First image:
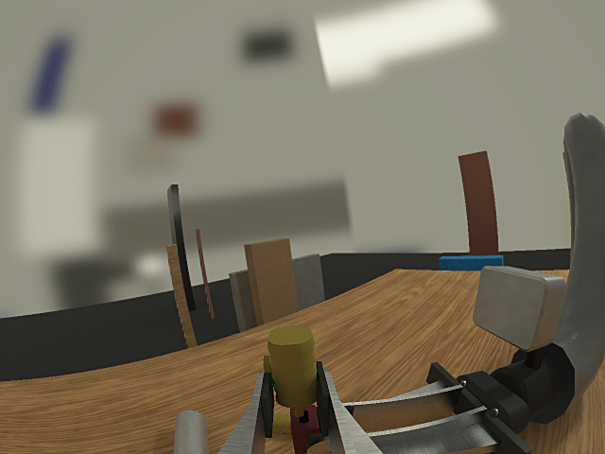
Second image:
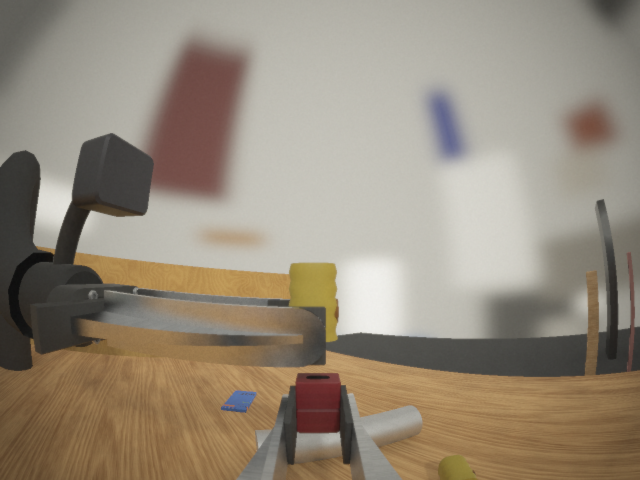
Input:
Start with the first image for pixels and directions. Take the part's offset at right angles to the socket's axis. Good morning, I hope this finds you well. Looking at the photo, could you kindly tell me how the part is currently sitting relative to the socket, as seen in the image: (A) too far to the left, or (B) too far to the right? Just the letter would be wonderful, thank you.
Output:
A

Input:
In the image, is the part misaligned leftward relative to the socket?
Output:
Yes

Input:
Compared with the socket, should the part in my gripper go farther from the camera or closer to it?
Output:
It should go farther from the camera.

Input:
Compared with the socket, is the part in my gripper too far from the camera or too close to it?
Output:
It's too close to the camera.
